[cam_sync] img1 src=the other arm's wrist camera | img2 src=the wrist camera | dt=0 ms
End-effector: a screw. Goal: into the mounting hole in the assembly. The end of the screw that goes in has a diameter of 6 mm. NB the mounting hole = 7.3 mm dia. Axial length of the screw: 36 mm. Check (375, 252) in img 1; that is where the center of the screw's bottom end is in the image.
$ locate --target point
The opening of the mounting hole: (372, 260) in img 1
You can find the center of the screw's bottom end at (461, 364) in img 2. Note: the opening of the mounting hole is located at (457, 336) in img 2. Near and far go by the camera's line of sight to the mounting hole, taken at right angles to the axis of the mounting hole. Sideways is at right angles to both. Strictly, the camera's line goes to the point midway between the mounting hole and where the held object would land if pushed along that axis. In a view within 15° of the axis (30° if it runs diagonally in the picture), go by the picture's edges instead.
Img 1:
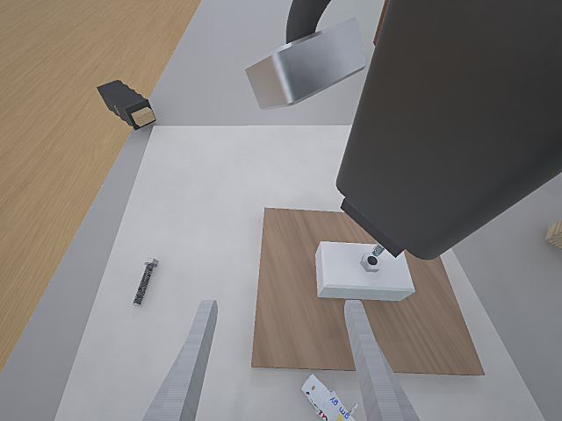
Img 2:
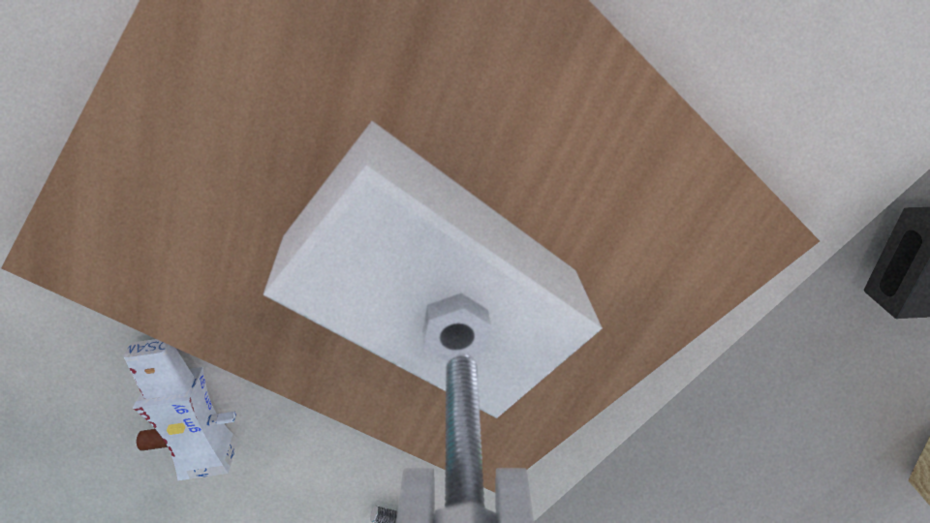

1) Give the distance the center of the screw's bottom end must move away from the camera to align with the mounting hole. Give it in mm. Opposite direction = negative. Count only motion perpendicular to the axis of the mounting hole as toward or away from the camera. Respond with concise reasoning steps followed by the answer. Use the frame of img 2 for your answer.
Img 2: tip at (461, 364), mounting hole at (457, 336)
Img 1: tip at (375, 252), mounting hole at (372, 260)
Let g be the gap along the axis, d the offset away from img 2's camera, and s the offset to the right in img 2
s ≈ 0.2 mm
In img 2 it looks 5.2 mm out along the axis: 0.66 g + 0.75 d = 5.2
In img 1 it looks -1.8 mm across the axis (right is positive): 1.0 d + 0.01 s = -1.8
Solving: g = 9.9 mm, d = -1.8 mm
Final answer: 1.8

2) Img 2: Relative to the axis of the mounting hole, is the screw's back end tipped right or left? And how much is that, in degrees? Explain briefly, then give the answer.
Tip at (461, 364)
30 mm back along its center line: (464, 510)
If it were straight, that would be at (479, 507)
The difference has a component of 15.0 px left
At about 6.85 px/mm, that's 15.0 / 6.85 = 2.2 mm
Its back end leans asin(2.2 / 30) = 4° that way, so its tip points right
Final answer: left, 4 deg

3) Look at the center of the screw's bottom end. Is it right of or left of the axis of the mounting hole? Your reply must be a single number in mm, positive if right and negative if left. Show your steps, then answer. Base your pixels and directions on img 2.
Tip at (461, 364), mounting hole at (457, 336)
Gap along the axis ≈ 10.1 mm
Pushed straight in, it lands at (457, 330)
Its miss has a component of 0.9 px right
Scale that way ≈ 4.86 px/mm
Offset = 0.9 / 4.86 = 0.2 mm
Final answer: 0.2
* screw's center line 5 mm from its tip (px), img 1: (378, 249)
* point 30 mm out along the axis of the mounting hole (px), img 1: (389, 240)
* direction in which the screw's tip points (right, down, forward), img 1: [-0.02, 0.53, 0.85]
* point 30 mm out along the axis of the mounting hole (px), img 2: (472, 458)
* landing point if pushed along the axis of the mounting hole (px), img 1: (370, 258)
